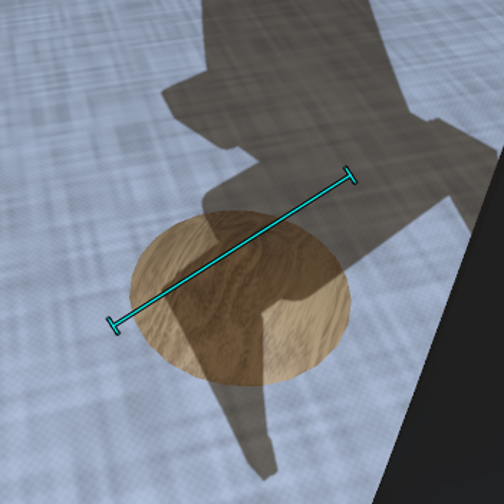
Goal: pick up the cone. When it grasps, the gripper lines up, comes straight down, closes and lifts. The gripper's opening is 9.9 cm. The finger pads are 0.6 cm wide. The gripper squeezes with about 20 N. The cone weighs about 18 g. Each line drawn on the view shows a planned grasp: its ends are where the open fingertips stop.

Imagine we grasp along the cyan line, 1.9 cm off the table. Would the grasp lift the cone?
No.
